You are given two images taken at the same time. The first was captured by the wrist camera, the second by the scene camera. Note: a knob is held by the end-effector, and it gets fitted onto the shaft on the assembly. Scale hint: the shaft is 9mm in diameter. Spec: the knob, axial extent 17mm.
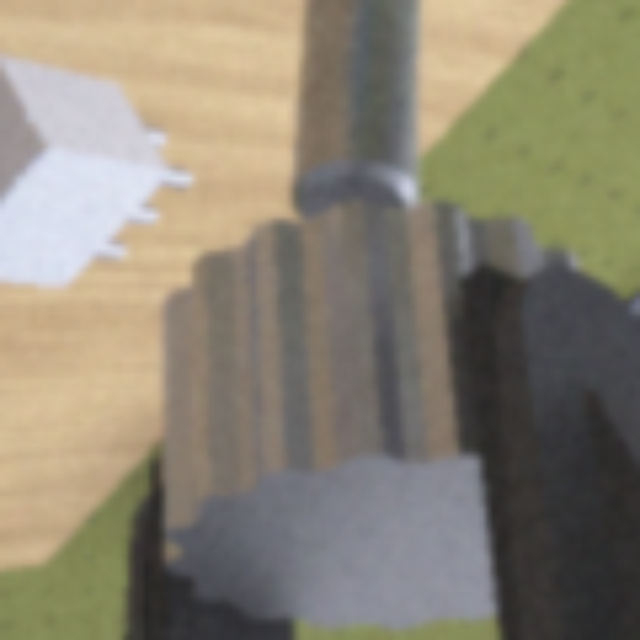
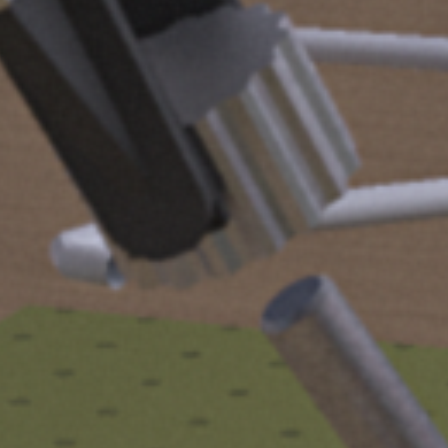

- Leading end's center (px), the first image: [370, 318]
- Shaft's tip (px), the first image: [353, 208]
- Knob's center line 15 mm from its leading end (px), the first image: [386, 526]
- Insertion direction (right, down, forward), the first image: [0.13, -0.84, 0.53]
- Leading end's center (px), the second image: [239, 210]
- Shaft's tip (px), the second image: [291, 298]
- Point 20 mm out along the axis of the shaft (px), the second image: [187, 152]
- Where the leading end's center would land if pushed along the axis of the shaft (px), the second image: [294, 288]
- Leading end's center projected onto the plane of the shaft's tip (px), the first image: [374, 194]
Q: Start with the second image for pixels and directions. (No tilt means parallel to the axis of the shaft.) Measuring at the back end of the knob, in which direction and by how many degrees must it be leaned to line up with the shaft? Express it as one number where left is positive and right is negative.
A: +6°
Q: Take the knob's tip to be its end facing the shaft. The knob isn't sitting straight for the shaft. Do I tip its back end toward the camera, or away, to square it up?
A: Away
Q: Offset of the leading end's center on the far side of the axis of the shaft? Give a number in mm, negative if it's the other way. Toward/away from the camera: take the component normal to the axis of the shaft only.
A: 2.0
